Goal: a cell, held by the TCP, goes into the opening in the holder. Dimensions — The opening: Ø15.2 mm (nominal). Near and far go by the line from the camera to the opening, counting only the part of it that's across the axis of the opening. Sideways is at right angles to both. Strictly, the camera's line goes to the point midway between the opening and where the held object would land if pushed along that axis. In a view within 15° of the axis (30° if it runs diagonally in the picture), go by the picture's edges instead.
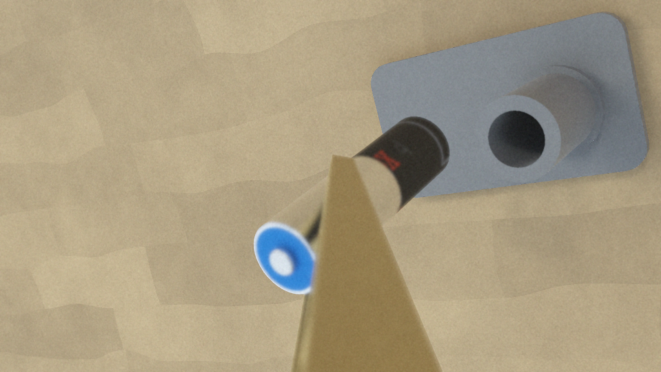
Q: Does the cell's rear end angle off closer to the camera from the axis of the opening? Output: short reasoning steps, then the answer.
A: Tip at [420, 146]
50 mm back along its center line: [284, 260]
If it were straight, that would be at [294, 214]
The difference has a component of 35.5 px farther from the camera
At about 4.49 px/mm, that's 35.5 / 4.49 = 7.9 mm
Its rear end leans asin(7.9 / 50) = 9° that way, so its tip points closer to the camera
Answer: No
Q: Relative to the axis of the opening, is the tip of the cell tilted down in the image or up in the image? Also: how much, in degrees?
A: Up, 6°
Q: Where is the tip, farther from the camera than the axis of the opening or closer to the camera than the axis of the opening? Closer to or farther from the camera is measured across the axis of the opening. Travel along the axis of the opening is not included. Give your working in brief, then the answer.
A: Tip at [420, 146], opening at [516, 139]
Gap along the axis ≈ 41.0 mm
Pushed straight in, it lands at [487, 110]
Its miss has a component of 9.0 px farther from the camera
Scale that way ≈ 3.63 px/mm
Offset = 9.0 / 3.63 = 2.5 mm
Answer: Farther
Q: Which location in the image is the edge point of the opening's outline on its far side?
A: [492, 153]
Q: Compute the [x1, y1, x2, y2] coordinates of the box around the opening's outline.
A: [488, 110, 545, 167]
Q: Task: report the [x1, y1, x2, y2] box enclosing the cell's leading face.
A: [392, 115, 450, 175]
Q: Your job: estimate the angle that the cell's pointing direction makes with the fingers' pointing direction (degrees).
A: 34°
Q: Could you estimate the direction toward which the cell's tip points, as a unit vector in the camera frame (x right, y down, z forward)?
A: [0.56, -0.43, 0.71]
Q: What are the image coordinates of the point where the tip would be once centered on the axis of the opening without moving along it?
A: [454, 181]
